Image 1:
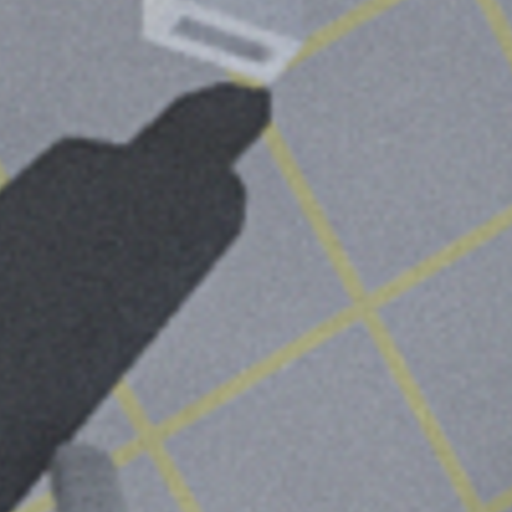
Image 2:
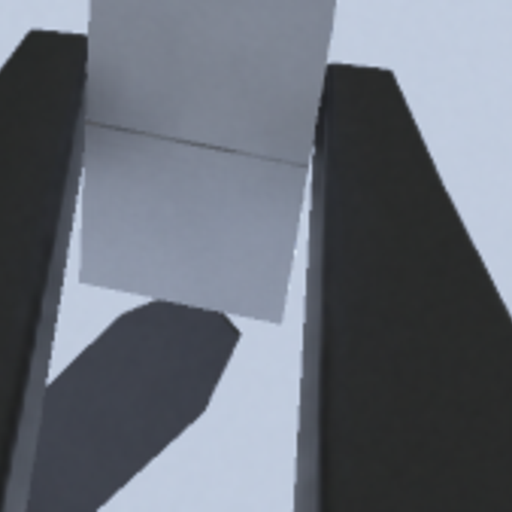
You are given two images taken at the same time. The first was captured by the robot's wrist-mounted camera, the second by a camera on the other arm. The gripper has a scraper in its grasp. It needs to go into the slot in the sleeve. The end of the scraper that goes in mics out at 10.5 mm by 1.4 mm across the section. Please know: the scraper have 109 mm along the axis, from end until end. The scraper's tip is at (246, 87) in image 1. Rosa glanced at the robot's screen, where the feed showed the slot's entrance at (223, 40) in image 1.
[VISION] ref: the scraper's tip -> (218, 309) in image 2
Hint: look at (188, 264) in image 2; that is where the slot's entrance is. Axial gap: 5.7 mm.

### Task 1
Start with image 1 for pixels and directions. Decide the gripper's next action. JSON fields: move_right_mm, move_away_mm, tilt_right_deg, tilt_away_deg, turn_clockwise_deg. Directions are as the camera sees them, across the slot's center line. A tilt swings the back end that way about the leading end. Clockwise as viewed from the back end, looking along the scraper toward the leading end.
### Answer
{"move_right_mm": -2.3, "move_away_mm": -1.6, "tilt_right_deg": 17, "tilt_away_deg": 32, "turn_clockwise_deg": 28}
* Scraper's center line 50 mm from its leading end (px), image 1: (83, 252)
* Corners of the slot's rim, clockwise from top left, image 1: (182, 15), (277, 49), (263, 65), (169, 32)
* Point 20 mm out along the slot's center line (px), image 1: (227, 180)
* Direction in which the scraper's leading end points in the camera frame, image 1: [0.42, -0.41, 0.81]
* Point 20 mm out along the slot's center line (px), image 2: (175, 395)
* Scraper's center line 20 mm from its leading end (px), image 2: (76, 444)
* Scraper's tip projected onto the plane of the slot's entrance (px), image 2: (223, 269)
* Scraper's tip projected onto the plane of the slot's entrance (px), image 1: (244, 49)
